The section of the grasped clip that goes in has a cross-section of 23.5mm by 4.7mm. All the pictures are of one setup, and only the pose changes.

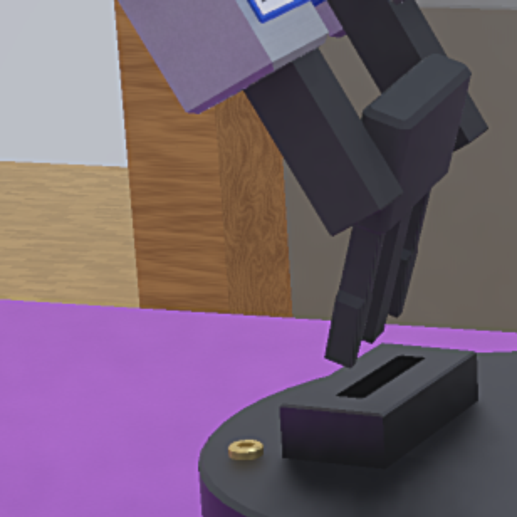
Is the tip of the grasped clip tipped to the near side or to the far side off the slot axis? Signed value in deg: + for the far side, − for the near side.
16.6

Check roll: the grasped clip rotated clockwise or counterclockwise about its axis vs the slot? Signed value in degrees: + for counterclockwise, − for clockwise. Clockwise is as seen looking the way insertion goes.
3.6
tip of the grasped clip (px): [364, 334]
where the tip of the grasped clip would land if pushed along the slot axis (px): [366, 384]
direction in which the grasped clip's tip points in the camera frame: [-0.26, 0.82, 0.52]

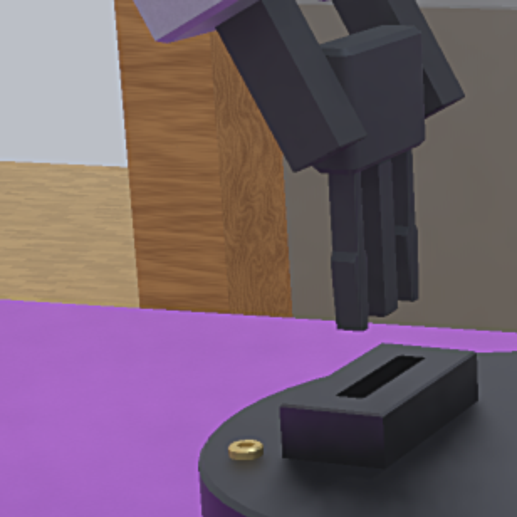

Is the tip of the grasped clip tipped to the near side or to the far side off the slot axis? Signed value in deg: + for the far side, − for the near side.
0.0

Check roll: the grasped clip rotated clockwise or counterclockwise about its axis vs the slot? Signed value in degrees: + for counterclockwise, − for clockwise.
0.0
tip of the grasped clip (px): [378, 313]
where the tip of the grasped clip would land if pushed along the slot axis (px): [381, 376]
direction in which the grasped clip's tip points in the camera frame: [0.01, 0.95, 0.30]

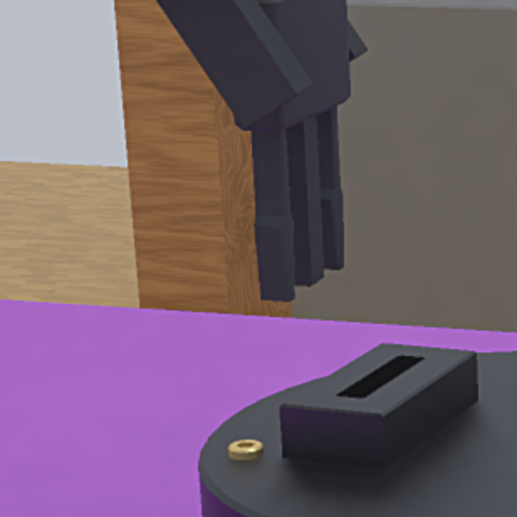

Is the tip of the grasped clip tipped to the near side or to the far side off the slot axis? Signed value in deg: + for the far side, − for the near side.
0.4

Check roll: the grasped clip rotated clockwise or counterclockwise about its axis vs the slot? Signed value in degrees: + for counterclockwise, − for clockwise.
4.3
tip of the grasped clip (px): [303, 282]
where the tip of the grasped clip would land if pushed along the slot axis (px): [311, 417]
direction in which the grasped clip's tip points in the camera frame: [0.00, 0.95, 0.31]

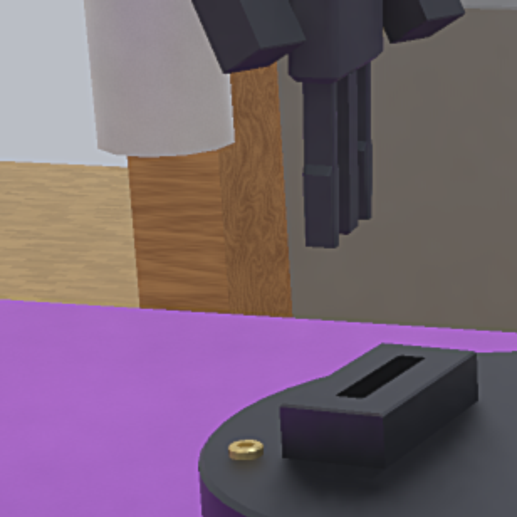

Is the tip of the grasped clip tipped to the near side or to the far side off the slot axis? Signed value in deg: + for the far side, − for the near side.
1.1

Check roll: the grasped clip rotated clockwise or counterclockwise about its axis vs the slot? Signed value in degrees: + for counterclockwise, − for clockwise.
10.4
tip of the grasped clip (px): [339, 231]
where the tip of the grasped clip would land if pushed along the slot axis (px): [348, 390]
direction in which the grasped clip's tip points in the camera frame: [-0.04, 0.95, 0.32]

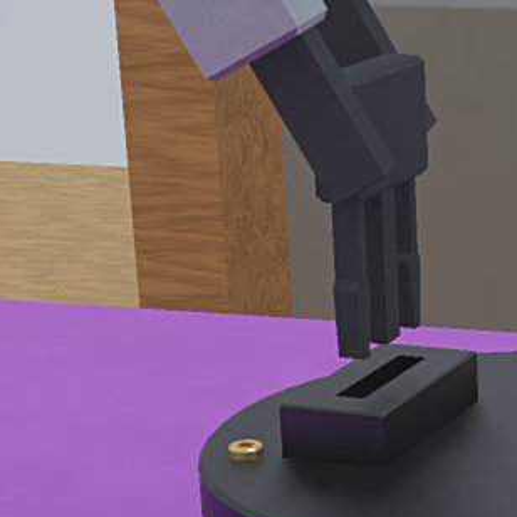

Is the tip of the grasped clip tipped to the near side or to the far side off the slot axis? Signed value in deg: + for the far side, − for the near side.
0.1

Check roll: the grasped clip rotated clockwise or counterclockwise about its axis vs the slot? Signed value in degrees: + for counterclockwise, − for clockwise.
0.0
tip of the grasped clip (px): [380, 340]
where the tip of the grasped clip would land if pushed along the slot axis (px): [382, 376]
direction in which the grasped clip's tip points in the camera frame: [0.00, 0.95, 0.31]

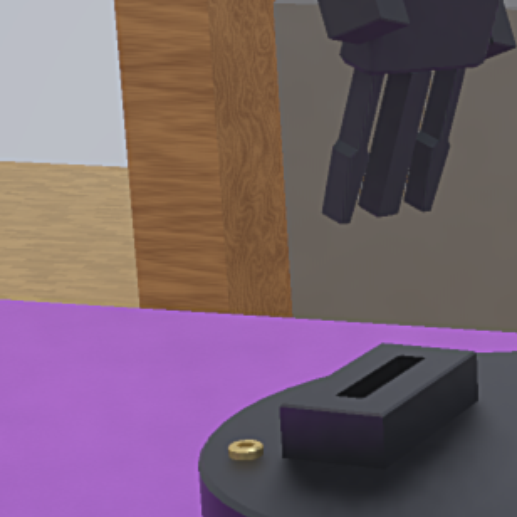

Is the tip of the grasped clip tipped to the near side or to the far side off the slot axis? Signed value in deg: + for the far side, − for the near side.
8.7

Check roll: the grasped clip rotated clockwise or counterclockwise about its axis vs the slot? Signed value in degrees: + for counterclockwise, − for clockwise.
-18.5
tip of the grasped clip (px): [377, 211]
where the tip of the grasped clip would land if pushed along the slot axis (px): [384, 365]
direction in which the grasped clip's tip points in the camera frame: [-0.27, 0.88, 0.39]

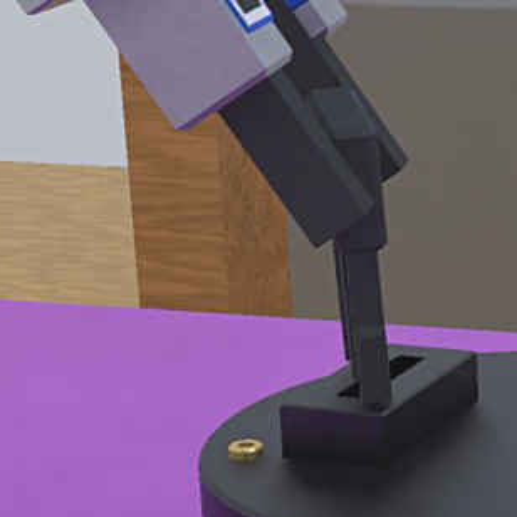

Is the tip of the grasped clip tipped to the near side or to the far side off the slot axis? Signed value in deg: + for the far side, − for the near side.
5.0

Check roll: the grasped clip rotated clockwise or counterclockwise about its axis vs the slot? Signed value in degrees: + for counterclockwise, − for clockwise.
33.7
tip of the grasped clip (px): [367, 377]
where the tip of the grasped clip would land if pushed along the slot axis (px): [368, 384]
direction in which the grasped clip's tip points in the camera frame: [0.04, 0.92, 0.39]

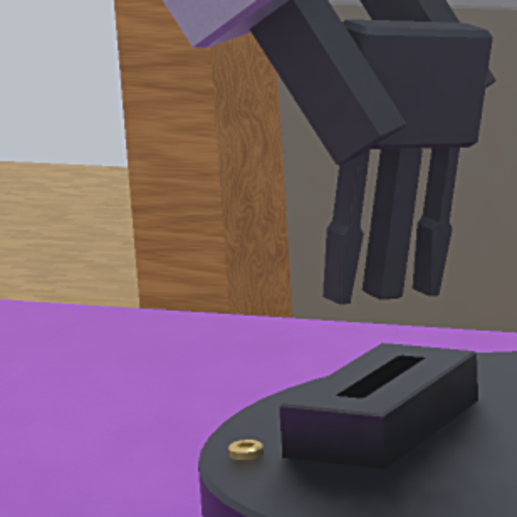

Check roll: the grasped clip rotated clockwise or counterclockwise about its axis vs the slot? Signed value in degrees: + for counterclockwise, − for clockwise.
-24.7
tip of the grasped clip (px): [381, 295]
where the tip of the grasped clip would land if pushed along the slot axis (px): [385, 367]
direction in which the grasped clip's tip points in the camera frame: [-0.17, 0.94, 0.29]
